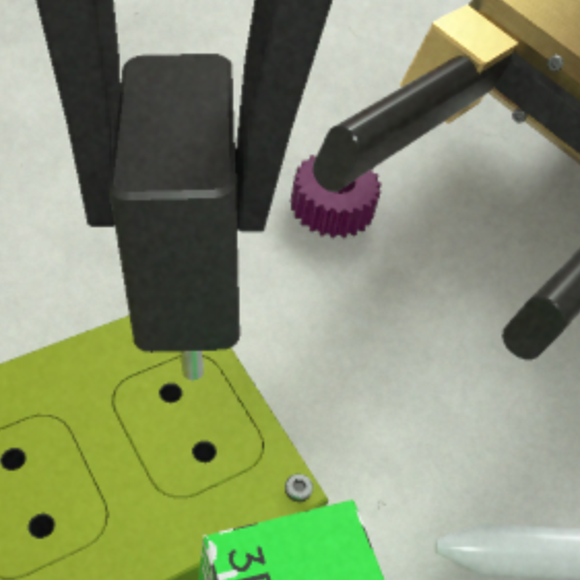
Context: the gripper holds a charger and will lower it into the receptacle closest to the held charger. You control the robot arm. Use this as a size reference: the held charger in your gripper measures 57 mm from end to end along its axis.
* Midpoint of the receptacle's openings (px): [187, 421]
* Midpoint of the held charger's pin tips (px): [193, 337]
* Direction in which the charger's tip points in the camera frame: [0.00, 0.70, 0.71]
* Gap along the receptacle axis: 45.4 mm
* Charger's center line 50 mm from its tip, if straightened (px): [204, 164]
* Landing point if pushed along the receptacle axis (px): [187, 442]

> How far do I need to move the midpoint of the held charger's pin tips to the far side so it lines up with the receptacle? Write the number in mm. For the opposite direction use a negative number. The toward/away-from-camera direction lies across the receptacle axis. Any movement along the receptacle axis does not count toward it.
6.1

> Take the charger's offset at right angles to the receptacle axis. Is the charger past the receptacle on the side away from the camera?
No

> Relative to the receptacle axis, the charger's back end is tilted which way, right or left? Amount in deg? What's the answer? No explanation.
Left, 5°

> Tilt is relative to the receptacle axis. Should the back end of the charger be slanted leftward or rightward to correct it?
It should be slanted rightward.

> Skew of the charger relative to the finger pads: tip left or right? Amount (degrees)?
Right, 5°

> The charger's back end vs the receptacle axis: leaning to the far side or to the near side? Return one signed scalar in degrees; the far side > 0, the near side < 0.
4

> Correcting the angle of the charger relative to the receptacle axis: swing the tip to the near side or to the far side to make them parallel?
Far side

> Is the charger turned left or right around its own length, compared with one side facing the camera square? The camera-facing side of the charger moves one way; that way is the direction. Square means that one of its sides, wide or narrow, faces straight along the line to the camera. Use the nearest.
Left

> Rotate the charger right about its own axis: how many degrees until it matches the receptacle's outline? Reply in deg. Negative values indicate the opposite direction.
28
